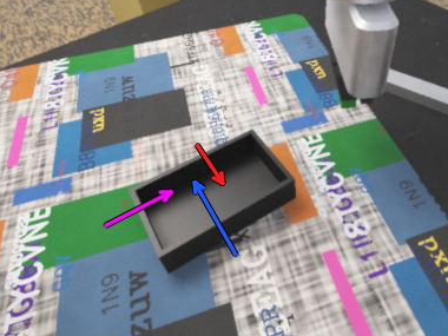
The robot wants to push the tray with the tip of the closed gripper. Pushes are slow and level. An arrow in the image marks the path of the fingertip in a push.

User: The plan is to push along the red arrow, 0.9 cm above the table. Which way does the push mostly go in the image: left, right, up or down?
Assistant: down

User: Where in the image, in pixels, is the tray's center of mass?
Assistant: (215, 196)

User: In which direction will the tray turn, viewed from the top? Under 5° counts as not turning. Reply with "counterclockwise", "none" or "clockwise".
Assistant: clockwise
